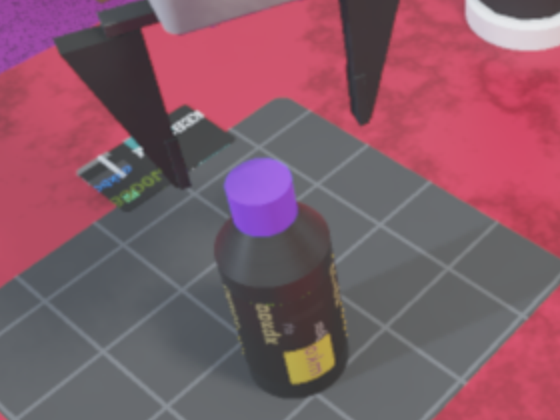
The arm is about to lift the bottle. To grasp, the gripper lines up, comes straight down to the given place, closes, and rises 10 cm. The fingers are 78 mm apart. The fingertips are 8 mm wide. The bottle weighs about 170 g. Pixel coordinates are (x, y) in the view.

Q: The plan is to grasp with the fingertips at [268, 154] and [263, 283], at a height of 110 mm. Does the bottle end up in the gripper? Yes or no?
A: Yes
